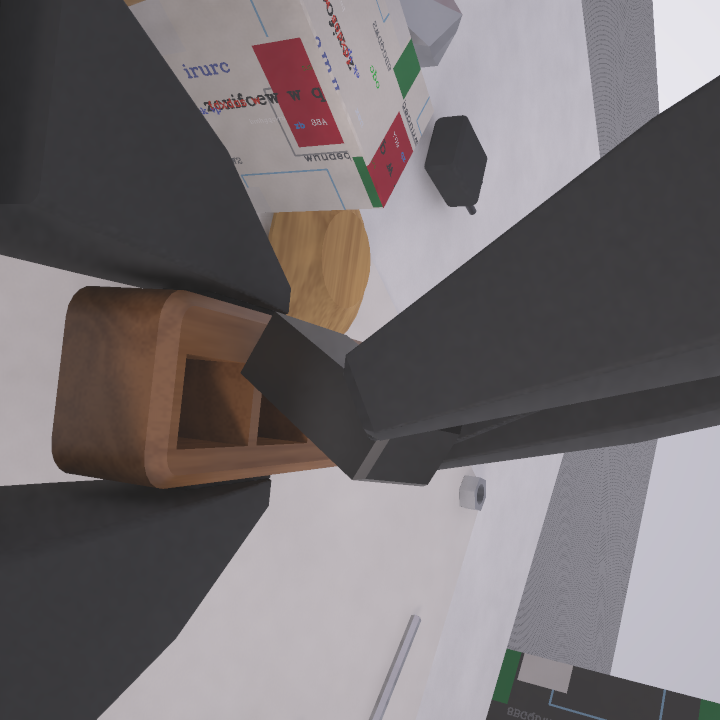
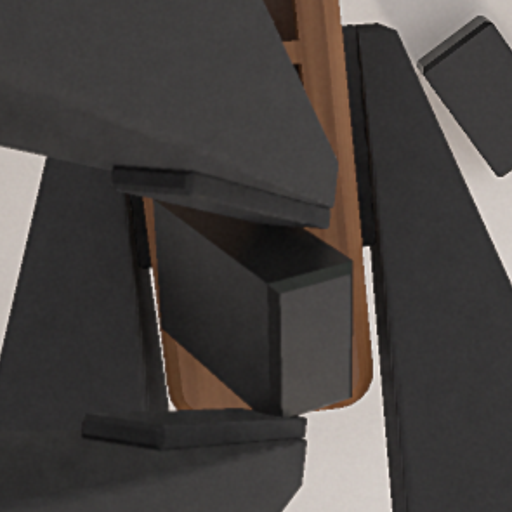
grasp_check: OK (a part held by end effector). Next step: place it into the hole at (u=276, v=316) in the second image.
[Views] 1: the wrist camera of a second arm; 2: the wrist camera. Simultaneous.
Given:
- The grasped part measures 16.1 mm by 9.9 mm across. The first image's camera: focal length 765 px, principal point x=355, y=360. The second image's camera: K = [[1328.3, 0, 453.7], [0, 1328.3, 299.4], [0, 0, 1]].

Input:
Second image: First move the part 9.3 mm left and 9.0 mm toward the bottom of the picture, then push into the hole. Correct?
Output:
No. That move goes the wrong way. Tilt the part's rear end 29.4° left and 14.2° toward the top of the picture, pivoting on its leading end. Shift the part 9.3 mm right and 9.0 mm toward the bottom of the picture. Then push it straight in.
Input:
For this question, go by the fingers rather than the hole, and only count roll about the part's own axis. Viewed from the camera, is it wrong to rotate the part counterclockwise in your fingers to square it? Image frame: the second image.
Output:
Yes
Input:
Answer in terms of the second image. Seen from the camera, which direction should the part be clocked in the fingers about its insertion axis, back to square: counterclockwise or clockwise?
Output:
clockwise
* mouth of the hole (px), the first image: x=219, y=403
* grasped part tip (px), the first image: x=292, y=350
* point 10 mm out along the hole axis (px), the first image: x=285, y=410
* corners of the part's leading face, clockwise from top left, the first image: x=272, y=315, x=336, y=336, x=310, y=381, x=244, y=365
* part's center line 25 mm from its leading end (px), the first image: x=407, y=449
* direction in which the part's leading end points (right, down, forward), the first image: [-0.63, -0.51, 0.59]
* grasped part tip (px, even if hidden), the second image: x=193, y=252
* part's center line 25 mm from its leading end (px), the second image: x=308, y=341
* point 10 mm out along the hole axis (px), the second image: x=277, y=334
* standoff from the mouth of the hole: 5.3 mm
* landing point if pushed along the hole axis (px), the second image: x=195, y=245
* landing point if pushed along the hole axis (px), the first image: x=260, y=347
